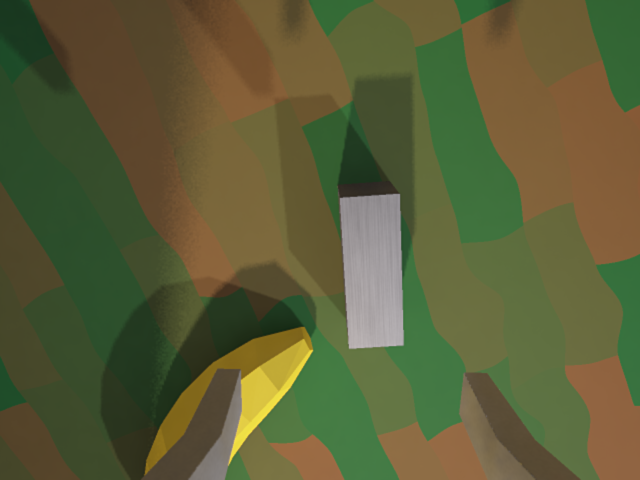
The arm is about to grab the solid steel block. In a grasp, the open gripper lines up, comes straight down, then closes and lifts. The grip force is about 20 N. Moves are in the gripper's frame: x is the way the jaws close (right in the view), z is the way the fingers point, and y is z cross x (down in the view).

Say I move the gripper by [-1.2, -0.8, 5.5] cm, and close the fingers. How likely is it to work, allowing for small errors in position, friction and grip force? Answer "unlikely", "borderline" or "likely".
borderline
